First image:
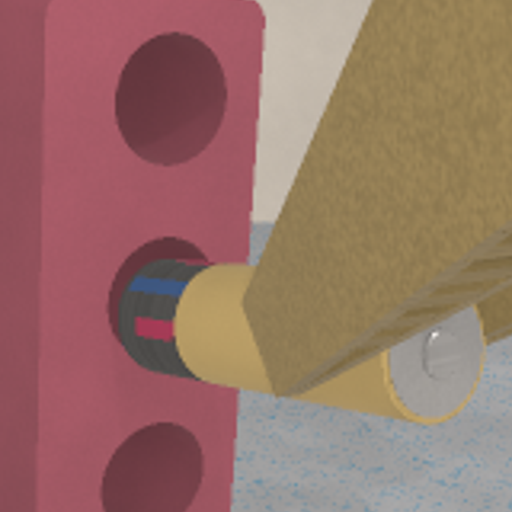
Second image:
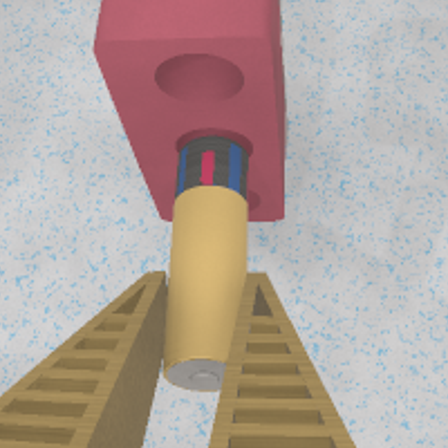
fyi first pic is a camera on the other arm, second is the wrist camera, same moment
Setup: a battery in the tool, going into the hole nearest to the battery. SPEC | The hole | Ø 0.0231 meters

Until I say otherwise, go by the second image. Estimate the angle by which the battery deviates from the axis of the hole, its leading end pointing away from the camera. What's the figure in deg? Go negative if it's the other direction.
11
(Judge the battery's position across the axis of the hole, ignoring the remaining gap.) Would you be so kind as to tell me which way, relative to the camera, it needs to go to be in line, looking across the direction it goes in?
Toward the camera
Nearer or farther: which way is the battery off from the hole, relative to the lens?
Farther
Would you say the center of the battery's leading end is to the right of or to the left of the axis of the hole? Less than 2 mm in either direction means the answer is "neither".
neither
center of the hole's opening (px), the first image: (162, 298)
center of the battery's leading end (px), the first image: (165, 315)
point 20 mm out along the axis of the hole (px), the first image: (224, 329)
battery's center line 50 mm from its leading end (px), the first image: (346, 340)
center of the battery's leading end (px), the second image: (213, 158)
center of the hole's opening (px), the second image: (214, 147)
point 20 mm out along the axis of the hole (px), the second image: (211, 209)
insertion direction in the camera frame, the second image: [-0.01, -0.90, 0.43]
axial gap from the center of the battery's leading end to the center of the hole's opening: 2.0 mm
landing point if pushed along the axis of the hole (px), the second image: (213, 152)
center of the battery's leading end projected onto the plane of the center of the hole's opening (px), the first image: (159, 313)
